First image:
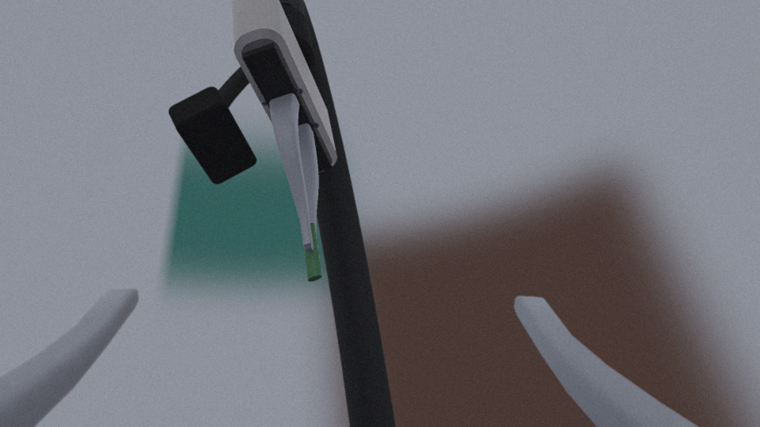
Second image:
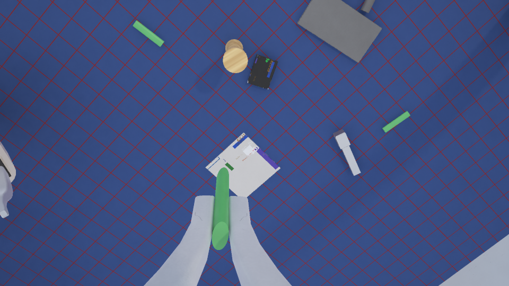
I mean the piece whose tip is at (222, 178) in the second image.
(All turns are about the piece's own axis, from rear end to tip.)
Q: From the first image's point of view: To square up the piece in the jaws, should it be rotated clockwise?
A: yes
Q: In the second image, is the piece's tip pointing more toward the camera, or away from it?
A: away
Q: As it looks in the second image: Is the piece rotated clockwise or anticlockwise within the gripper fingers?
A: clockwise
